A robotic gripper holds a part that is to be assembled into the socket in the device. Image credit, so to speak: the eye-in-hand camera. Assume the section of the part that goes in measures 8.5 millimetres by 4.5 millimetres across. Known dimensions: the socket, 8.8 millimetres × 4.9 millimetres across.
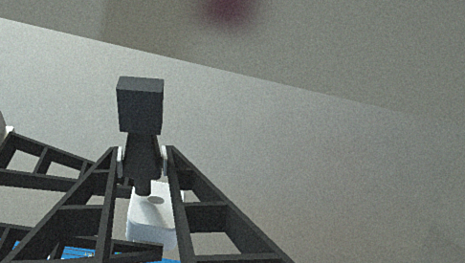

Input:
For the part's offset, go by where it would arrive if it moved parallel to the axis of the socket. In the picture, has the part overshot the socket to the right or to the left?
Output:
It has overshot to the left.
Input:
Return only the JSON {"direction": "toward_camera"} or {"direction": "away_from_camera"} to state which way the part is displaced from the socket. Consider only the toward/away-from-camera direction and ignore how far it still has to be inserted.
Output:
{"direction": "away_from_camera"}
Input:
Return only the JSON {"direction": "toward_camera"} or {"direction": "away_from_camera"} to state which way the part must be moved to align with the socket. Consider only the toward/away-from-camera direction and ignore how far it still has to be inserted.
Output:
{"direction": "toward_camera"}
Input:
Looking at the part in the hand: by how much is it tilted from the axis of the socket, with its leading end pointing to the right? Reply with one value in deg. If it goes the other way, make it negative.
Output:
5
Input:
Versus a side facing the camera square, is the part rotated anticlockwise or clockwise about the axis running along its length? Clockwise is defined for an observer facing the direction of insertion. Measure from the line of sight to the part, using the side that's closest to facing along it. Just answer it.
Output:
Clockwise
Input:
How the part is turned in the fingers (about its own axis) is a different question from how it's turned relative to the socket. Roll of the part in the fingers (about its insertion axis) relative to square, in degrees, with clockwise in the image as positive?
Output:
9°
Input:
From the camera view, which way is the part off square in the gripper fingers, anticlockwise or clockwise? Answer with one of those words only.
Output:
clockwise
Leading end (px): (142, 193)
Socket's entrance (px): (156, 199)
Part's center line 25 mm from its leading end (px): (142, 159)
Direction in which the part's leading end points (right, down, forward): [0.00, 0.68, 0.73]
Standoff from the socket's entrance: 2.6 mm
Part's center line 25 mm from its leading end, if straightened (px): (147, 159)
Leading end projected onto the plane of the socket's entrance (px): (142, 196)
